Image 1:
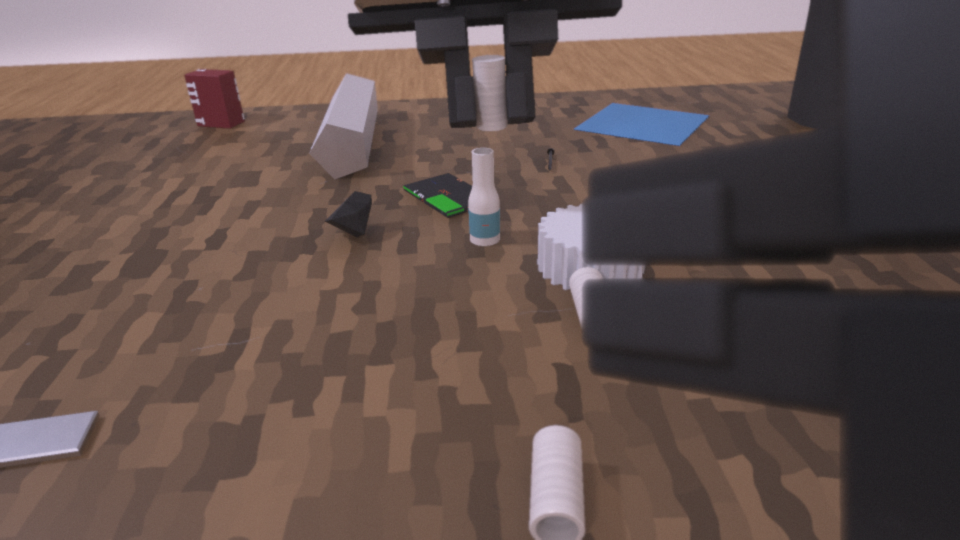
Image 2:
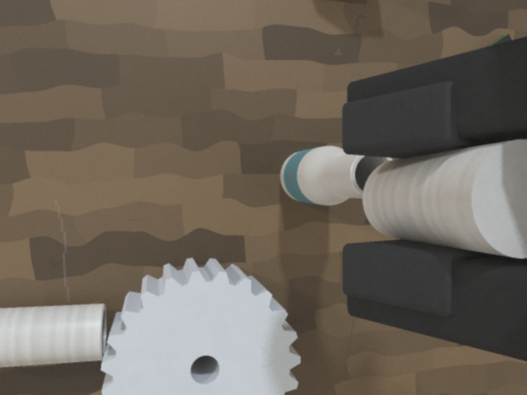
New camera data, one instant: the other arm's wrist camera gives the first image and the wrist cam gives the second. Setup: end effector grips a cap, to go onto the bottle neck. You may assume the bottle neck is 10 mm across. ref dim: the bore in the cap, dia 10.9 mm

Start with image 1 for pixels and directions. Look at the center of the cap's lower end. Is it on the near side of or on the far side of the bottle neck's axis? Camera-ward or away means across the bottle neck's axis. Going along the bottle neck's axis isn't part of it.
near side
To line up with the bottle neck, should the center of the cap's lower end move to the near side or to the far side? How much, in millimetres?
far side, 0.7 mm
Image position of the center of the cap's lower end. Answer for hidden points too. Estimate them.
[492, 126]
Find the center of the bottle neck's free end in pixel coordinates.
[482, 151]
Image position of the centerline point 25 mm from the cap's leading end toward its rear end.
[488, 69]
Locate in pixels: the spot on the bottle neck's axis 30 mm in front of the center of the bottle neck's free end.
[480, 84]
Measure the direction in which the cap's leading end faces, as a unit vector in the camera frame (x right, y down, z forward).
[0.06, 0.86, 0.50]
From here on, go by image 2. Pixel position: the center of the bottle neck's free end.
[374, 174]
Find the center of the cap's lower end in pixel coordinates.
[398, 198]
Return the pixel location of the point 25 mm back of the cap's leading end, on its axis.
[496, 198]
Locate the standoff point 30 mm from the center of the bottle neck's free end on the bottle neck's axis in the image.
[469, 171]
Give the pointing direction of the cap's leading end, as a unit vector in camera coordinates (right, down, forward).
[-0.22, 0.00, 0.98]
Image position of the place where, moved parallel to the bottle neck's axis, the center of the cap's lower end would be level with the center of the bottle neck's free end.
[369, 196]
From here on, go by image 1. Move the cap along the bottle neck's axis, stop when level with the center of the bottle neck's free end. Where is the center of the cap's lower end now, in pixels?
[492, 151]
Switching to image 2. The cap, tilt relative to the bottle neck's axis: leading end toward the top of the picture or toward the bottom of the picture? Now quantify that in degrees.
down, 2°
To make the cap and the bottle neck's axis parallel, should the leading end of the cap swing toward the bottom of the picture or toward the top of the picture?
up
